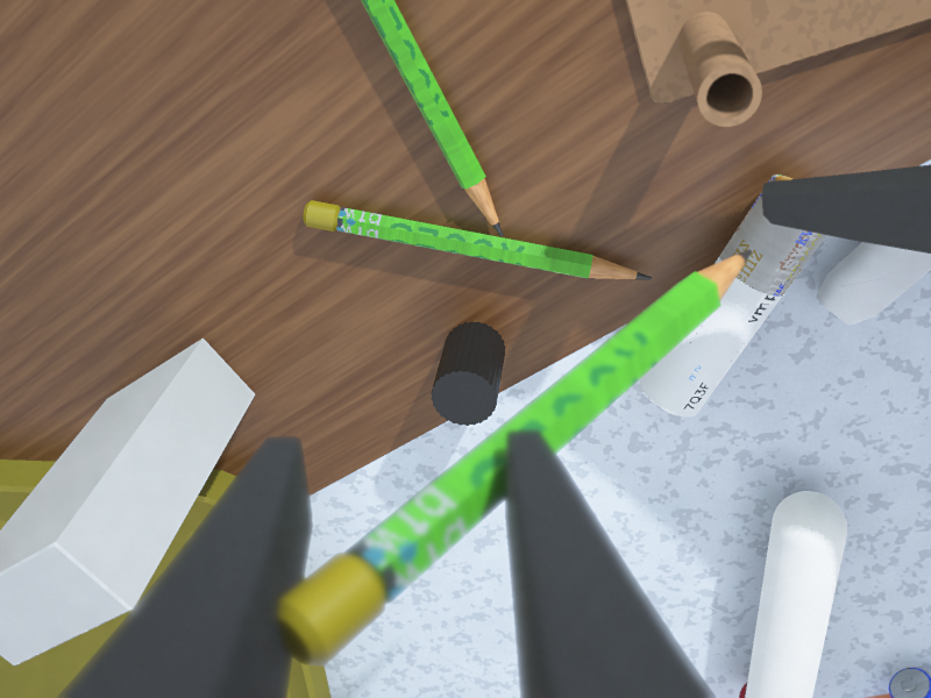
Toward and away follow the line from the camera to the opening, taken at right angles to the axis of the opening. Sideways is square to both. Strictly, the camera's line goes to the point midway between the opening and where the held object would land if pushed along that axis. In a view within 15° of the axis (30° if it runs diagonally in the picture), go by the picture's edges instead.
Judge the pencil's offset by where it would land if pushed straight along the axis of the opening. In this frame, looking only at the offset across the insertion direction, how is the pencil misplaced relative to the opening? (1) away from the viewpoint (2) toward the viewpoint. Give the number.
1

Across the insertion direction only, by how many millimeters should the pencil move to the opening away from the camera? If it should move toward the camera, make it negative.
-11.9 mm

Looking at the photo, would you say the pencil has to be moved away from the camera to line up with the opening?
No

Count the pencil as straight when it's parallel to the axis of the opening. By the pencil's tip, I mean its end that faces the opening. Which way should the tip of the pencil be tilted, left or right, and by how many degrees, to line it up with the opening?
Left, 29.9 degrees

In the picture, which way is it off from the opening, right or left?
left

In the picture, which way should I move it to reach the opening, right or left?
right
